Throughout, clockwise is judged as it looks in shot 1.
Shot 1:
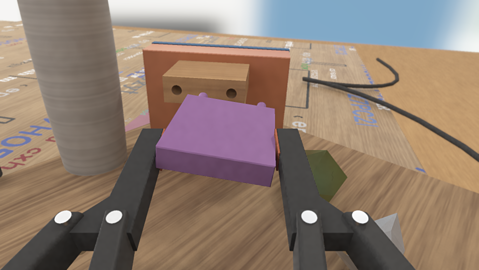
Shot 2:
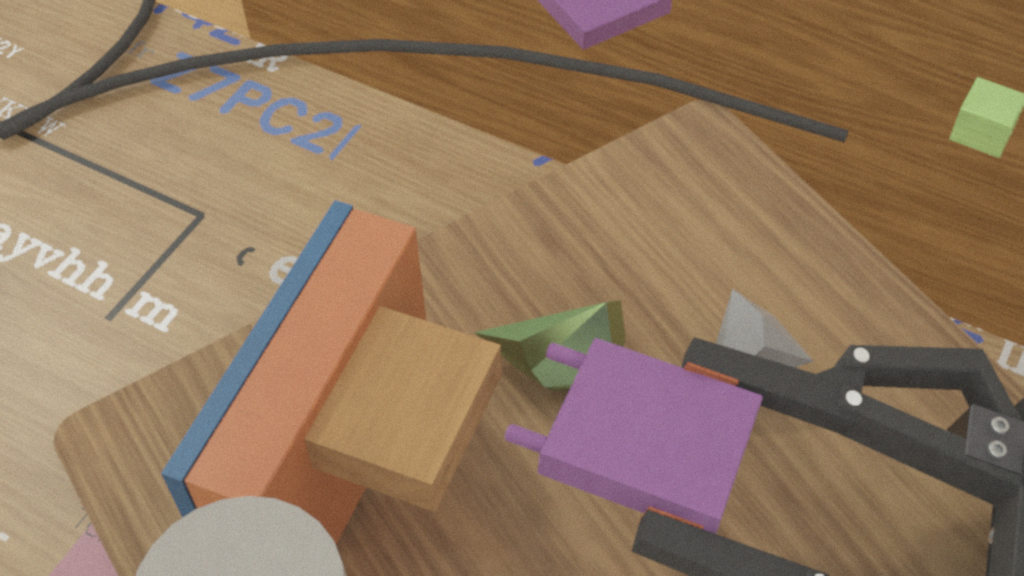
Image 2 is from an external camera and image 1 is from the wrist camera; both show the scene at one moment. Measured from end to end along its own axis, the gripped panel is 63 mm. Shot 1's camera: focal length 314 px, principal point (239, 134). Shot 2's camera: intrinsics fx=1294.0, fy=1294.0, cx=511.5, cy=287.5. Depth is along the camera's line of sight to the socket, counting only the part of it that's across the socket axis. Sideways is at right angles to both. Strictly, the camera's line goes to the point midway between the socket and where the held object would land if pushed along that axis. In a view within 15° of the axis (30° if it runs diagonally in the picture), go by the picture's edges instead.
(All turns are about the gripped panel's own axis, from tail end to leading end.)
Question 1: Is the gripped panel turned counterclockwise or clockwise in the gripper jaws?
Clockwise
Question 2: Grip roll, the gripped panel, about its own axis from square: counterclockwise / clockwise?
Clockwise
